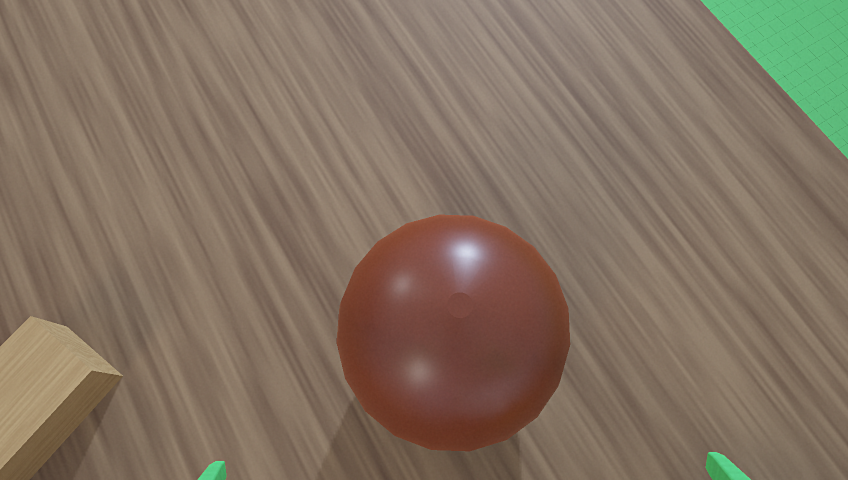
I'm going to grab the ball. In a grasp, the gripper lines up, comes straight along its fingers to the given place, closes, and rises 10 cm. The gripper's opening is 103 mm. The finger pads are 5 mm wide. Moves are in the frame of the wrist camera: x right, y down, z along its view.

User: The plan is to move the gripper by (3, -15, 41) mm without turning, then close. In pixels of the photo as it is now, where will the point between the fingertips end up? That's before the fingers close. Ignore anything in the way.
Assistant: (468, 353)

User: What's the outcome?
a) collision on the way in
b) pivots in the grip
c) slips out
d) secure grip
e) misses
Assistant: d
